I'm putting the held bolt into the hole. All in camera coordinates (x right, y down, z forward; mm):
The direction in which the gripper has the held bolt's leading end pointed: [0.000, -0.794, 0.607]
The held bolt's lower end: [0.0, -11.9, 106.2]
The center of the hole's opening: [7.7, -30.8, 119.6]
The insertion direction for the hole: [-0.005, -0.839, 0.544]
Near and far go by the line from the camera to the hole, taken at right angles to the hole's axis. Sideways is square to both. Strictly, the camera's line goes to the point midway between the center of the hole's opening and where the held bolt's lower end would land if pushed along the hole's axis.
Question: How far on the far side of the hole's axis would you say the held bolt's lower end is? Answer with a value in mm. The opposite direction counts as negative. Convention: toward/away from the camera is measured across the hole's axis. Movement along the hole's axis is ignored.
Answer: -1.4
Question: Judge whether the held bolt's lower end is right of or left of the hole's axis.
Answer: left
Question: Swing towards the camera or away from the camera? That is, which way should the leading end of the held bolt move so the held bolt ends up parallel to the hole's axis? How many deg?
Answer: towards, 4.5°
